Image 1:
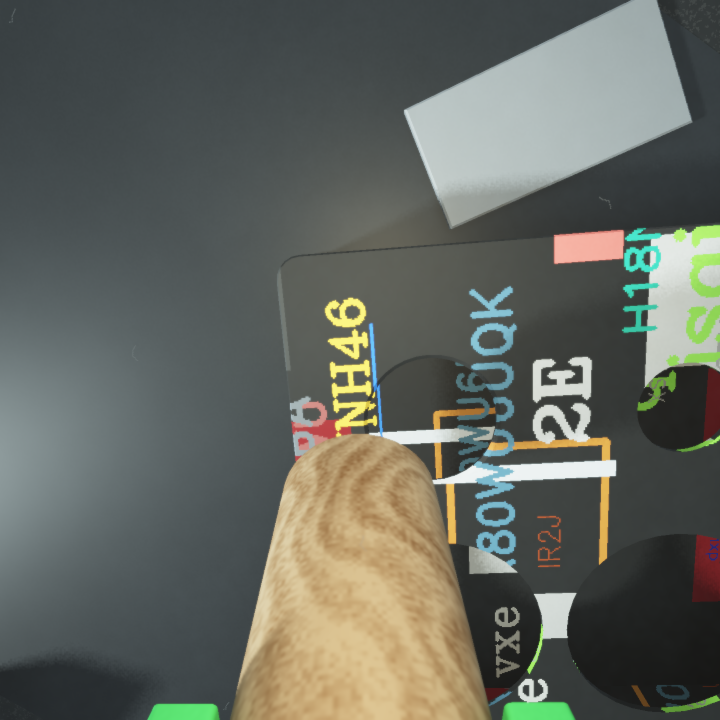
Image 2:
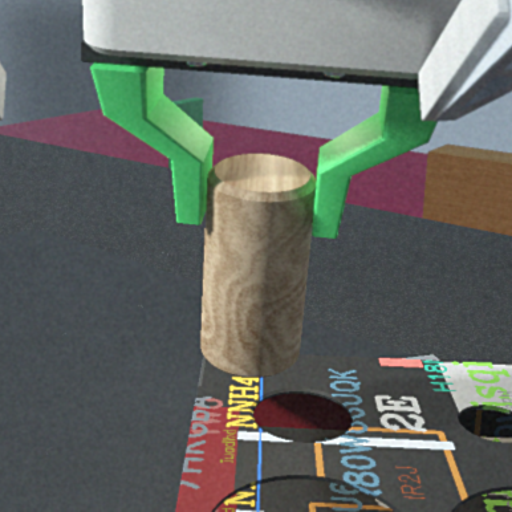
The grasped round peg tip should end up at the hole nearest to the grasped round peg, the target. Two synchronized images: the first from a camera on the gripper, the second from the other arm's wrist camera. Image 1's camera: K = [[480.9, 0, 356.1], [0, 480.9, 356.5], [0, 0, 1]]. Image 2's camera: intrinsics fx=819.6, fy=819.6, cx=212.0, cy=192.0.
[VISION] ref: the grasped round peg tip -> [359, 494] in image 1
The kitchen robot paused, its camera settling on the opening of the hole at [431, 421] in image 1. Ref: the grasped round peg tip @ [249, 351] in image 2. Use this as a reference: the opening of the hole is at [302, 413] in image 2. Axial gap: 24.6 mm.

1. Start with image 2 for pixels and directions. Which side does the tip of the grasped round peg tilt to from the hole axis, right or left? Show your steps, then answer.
Tip at [249, 351]
50 mm back along its center line: [259, 208]
If it were straight, that would be at [253, 198]
The difference has a component of 7.0 px right
At about 3.41 px/mm, that's 7.0 / 3.41 = 2.1 mm
Its rear end leans asin(2.1 / 50) = 2° that way, so its tip points left
=> Left

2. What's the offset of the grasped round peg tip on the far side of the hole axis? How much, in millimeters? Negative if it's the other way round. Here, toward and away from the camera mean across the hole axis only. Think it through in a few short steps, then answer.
Image 2: tip at [249, 351], hole at [302, 413]
Image 1: tip at [359, 494], hole at [431, 421]
Let g be the gap along the axis, d the offset away from image 2's camera, and s the offset to the right in image 2
s ≈ -17.6 mm
In image 2 it looks 17.7 mm out along the axis: 0.87 g + 0.5 d + 0.02 s = 17.7
In image 1 it looks 10.3 mm out along the axis: 0.34 g - 0.91 d + 0.24 s = 10.3
Solving: g = 24.6 mm, d = -6.8 mm
=> -6.8

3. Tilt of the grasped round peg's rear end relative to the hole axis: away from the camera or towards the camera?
Towards

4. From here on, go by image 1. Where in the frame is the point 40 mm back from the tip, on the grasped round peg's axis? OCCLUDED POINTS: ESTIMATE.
[360, 685]

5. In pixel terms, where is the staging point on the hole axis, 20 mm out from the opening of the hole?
[441, 452]

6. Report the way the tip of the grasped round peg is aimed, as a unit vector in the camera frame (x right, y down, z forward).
[0.00, -0.36, 0.93]

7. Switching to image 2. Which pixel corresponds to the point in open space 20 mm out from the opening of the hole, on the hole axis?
[305, 358]

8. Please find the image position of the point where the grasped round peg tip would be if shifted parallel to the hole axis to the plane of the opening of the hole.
[247, 421]

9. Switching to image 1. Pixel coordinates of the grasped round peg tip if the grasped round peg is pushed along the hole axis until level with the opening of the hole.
[363, 448]

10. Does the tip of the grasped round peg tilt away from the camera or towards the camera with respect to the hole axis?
Towards

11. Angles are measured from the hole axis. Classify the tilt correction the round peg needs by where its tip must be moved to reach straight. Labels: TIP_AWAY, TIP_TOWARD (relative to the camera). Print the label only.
TIP_AWAY
